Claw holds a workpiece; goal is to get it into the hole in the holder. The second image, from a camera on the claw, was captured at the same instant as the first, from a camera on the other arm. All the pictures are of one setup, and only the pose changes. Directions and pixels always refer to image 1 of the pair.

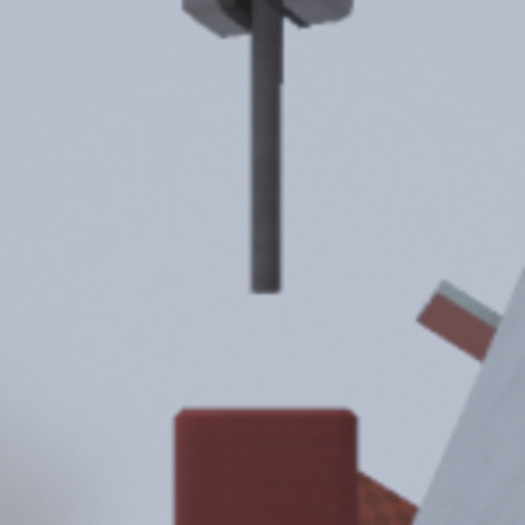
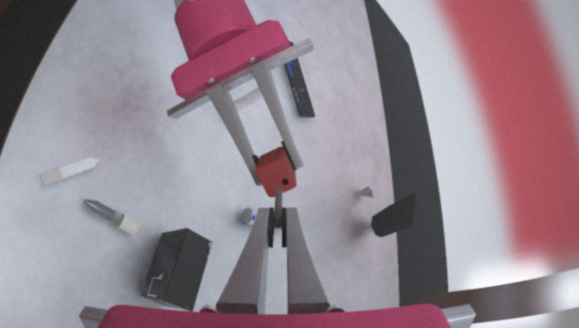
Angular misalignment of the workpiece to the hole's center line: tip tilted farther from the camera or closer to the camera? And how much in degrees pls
0°

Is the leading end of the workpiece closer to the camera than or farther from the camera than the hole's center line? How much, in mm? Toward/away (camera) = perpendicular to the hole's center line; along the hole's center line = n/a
closer, 0.8 mm

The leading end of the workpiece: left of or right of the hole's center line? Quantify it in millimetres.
right, 3.6 mm
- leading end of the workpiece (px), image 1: (265, 291)
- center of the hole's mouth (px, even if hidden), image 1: (236, 411)
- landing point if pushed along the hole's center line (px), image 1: (265, 411)
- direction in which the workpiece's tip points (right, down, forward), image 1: [0.00, 1.00, -0.05]

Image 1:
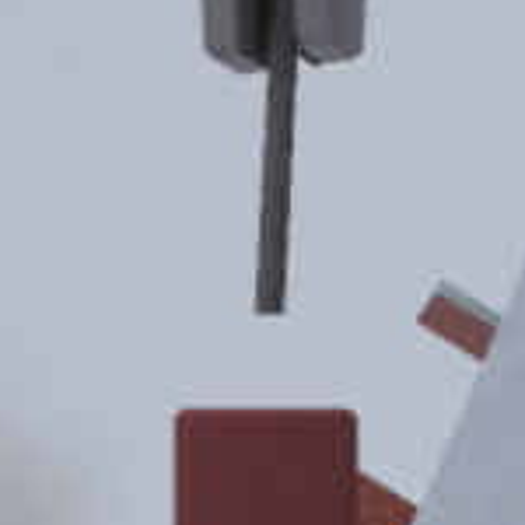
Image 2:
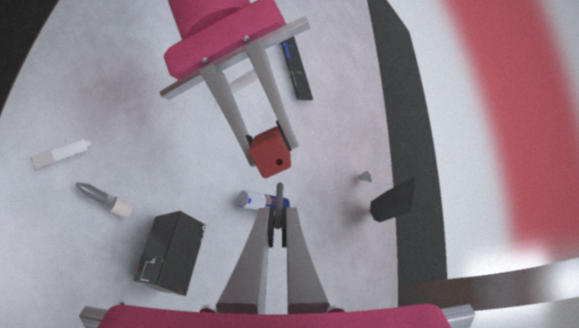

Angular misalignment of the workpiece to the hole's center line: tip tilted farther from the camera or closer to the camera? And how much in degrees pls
closer, 3°

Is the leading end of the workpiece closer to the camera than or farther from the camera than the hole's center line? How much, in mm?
farther, 9.6 mm

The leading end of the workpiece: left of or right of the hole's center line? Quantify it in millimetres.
right, 4.2 mm
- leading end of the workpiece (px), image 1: (269, 313)
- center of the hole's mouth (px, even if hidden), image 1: (236, 411)
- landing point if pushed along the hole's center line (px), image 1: (269, 413)
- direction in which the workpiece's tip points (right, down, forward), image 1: [-0.05, 0.99, -0.11]

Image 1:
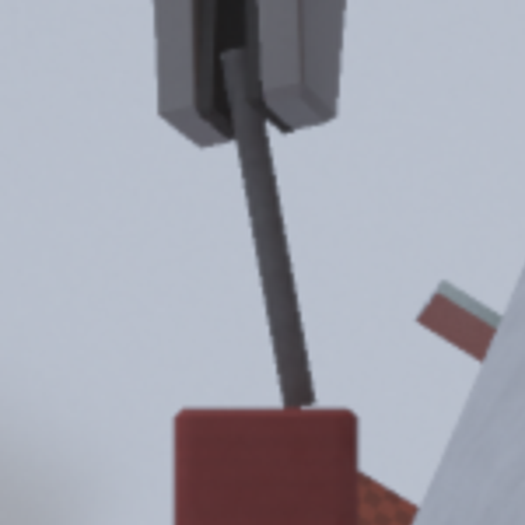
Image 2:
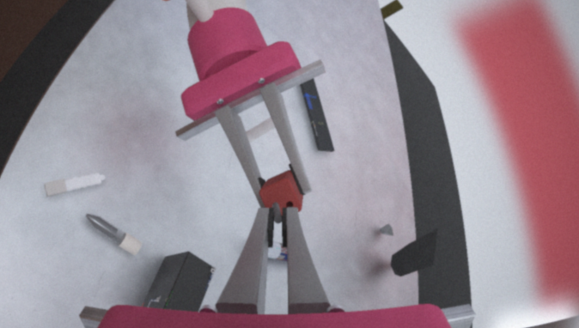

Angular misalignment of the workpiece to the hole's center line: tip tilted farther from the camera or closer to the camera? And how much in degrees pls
farther, 2°

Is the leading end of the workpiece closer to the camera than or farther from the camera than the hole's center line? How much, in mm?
closer, 3.5 mm

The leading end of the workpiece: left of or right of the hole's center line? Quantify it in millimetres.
right, 7.8 mm
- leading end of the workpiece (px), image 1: (300, 406)
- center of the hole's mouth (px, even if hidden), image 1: (236, 411)
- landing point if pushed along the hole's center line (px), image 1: (300, 411)
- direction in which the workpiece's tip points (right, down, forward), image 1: [0.18, 0.98, 0.00]

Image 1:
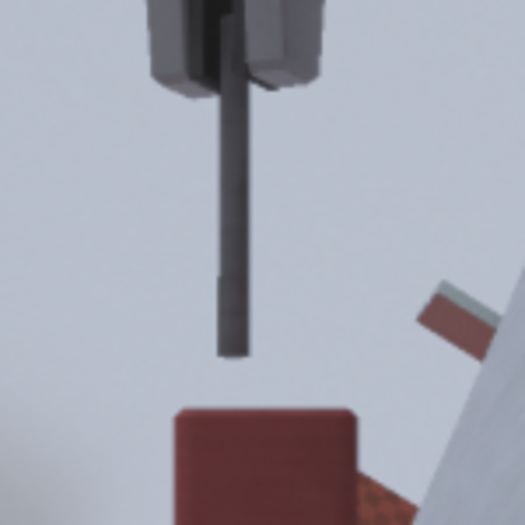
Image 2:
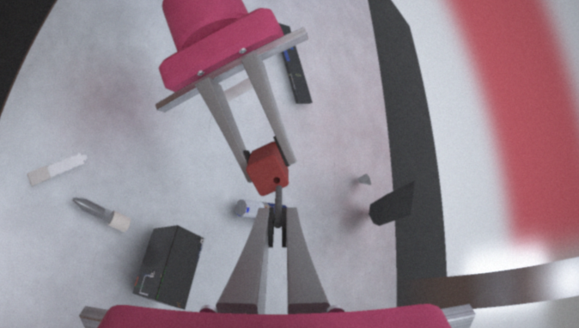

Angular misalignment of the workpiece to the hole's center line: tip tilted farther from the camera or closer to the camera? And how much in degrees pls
0°

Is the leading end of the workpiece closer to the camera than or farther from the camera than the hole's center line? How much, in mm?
farther, 2.7 mm

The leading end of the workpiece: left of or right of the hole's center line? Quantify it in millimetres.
left, 0.4 mm
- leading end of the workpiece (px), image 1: (233, 357)
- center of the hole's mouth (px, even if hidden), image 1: (236, 411)
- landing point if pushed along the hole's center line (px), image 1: (233, 412)
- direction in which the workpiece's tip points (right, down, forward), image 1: [0.00, 1.00, -0.05]

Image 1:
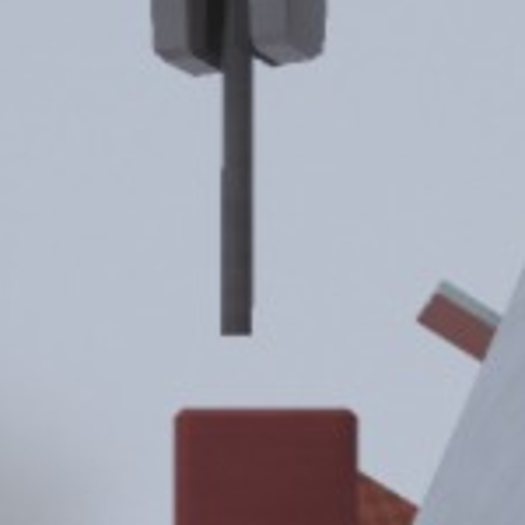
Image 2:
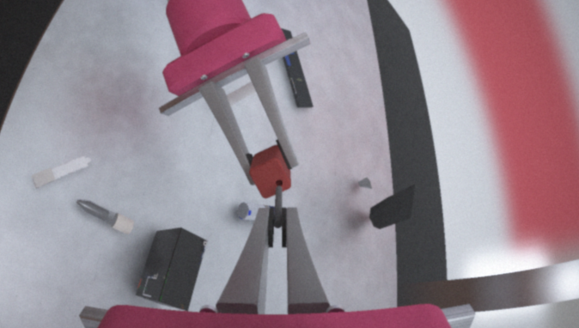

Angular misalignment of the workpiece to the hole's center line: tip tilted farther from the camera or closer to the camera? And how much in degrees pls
0°

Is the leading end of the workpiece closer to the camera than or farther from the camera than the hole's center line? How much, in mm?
0.0 mm

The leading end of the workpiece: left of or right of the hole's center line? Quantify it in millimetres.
0.0 mm
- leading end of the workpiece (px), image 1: (236, 335)
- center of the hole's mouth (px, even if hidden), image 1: (236, 411)
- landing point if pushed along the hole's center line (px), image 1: (236, 411)
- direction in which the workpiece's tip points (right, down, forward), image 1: [0.00, 1.00, -0.05]

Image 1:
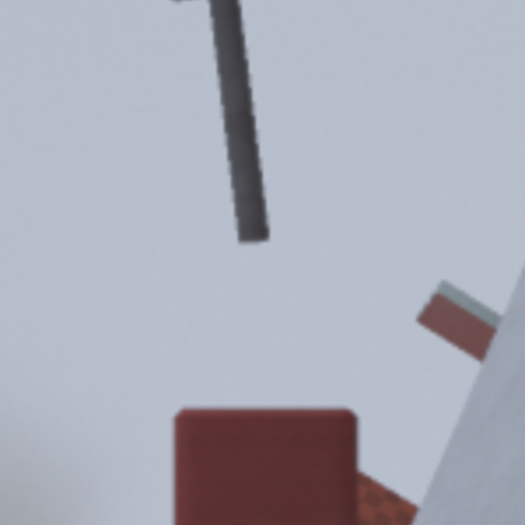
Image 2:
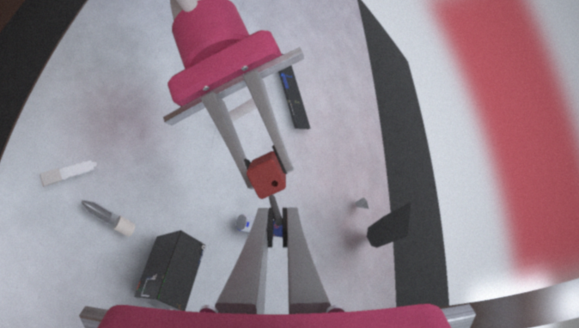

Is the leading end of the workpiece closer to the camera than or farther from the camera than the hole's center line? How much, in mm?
farther, 1.9 mm

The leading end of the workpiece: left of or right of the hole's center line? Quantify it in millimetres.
right, 2.2 mm
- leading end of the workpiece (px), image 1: (254, 240)
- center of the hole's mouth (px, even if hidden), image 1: (236, 411)
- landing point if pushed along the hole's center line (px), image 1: (253, 412)
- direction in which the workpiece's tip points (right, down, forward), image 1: [0.13, 0.99, -0.05]
